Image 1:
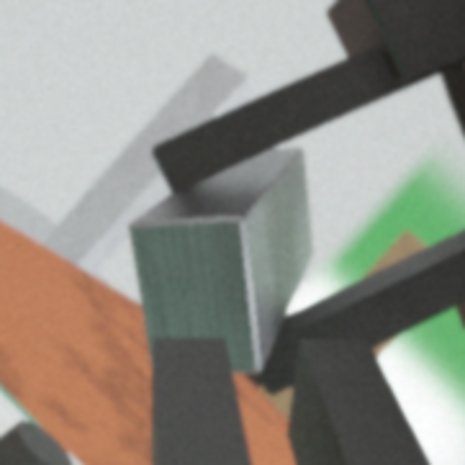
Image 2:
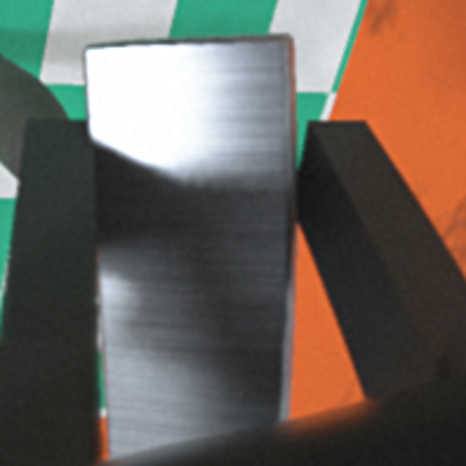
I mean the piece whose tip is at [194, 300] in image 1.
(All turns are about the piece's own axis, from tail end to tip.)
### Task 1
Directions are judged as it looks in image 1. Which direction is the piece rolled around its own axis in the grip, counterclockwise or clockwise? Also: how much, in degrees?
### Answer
20° clockwise
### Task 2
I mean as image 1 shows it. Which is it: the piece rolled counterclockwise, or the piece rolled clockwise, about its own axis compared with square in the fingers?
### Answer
clockwise
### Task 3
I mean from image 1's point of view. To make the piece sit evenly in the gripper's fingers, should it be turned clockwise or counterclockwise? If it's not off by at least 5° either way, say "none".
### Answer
counterclockwise
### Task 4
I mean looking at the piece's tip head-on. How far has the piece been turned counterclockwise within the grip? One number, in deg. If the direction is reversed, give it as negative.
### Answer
-20
